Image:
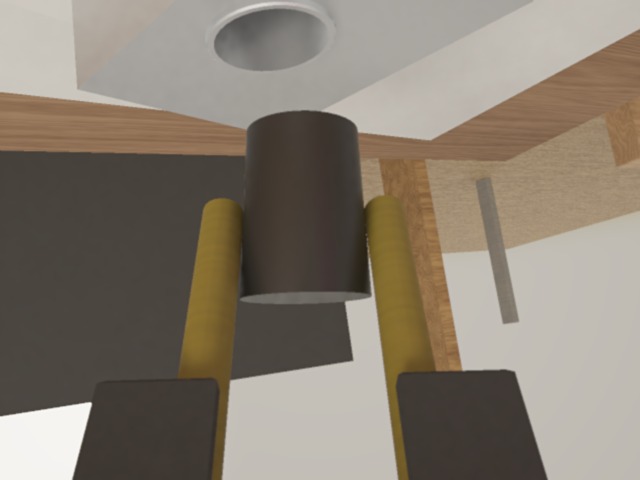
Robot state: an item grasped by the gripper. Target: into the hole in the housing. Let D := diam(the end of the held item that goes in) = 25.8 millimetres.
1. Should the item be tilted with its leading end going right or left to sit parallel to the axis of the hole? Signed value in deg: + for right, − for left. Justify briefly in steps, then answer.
Leading end at (302, 133)
30 mm back along its center line: (305, 268)
If it were straight, that would be at (320, 267)
The difference has a component of 15.5 px left
At about 4.75 px/mm, that's 15.5 / 4.75 = 3.3 mm
Its tail end leans asin(3.3 / 30) = 6° that way, so its leading end points right
So: -6

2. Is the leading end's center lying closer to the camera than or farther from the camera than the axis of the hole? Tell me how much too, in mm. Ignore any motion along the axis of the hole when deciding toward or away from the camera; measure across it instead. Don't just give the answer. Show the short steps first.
Leading end at (302, 133), hole at (272, 42)
Gap along the axis ≈ 22.0 mm
Pushed straight in, it lands at (289, 42)
Its miss has a component of 1.3 px farther from the camera
Scale that way ≈ 2.34 px/mm
Offset = 1.3 / 2.34 = 0.6 mm
So: farther, 0.6 mm

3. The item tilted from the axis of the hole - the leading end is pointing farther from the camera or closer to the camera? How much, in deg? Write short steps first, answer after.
If it were straight, the item would be seen about 69° from end-on
It's seen about 68° from end-on
Its tail end leans 69 - 68 = 1° closer to the camera, so its leading end points farther from the camera
So: farther, 1 degree

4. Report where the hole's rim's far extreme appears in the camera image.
(276, 70)

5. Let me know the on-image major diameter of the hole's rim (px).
116 px

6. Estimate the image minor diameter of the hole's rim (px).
61 px

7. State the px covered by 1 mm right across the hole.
4.4
